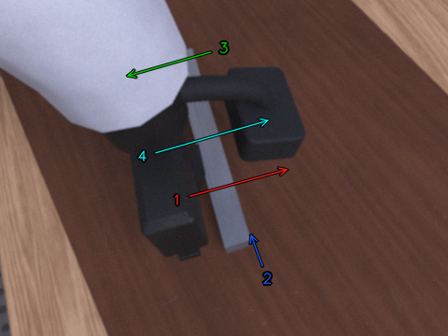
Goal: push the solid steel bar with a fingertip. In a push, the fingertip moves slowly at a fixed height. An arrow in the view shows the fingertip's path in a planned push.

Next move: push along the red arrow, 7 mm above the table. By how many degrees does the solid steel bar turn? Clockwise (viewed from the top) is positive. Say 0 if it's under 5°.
-37

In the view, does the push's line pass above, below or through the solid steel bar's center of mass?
Below it

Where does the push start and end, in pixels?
From (189, 196) to (286, 169)
